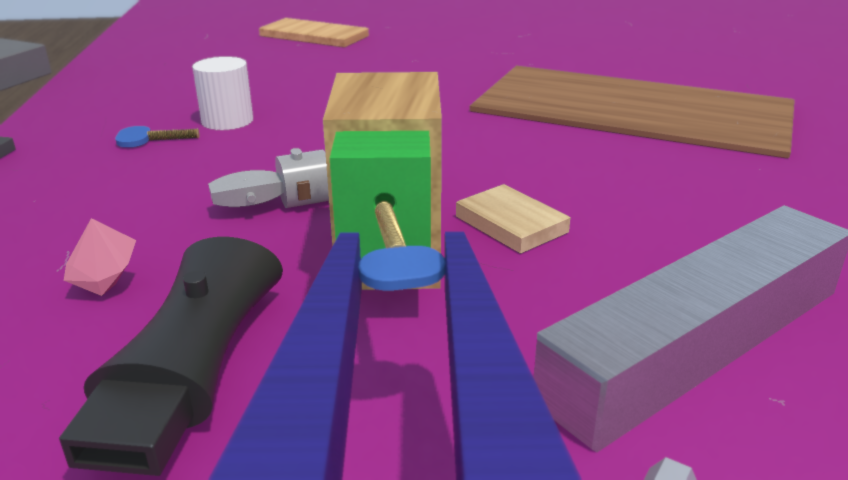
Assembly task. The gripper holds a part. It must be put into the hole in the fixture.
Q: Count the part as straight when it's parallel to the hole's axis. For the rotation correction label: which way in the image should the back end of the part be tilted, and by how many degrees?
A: Left, 10.4°
